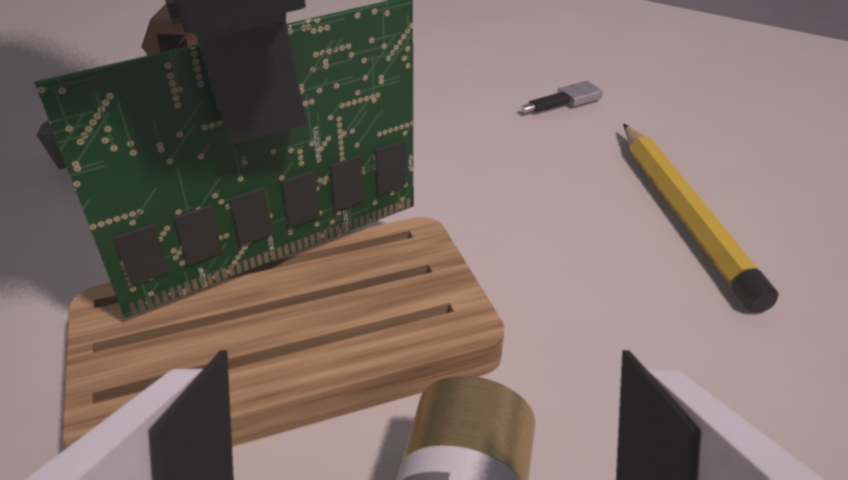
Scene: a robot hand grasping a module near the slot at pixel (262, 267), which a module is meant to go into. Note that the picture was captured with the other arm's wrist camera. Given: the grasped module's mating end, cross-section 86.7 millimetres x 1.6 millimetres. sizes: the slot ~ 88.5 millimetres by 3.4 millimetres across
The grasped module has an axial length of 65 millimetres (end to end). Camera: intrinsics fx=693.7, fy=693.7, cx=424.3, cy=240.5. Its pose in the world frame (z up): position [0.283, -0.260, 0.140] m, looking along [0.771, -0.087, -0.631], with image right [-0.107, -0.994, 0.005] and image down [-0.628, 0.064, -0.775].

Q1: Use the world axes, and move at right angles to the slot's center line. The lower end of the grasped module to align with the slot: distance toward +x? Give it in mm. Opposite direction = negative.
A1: -1
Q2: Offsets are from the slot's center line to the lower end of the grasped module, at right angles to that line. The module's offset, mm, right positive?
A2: 6 mm
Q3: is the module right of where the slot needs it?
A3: yes
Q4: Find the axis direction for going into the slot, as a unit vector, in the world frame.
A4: [0.00, 0.00, -1.00]
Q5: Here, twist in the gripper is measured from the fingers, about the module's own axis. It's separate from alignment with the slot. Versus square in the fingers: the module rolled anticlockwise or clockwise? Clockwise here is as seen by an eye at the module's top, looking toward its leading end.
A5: Anticlockwise
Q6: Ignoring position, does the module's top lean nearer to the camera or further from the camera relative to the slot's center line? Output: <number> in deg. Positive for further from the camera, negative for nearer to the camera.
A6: 0
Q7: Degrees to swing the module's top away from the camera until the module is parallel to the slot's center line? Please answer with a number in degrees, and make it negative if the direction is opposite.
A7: 0
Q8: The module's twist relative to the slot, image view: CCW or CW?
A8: CCW
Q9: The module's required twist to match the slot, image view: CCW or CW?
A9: CW
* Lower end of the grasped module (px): (281, 255)
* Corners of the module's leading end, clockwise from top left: (131, 311), (405, 206), (408, 209), (133, 315)
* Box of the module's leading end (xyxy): [131, 206, 408, 315]
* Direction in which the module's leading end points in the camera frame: [-0.01, 0.77, 0.64]
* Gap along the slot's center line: 3 mm
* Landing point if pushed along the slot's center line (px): (283, 262)
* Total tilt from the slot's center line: 0 degrees
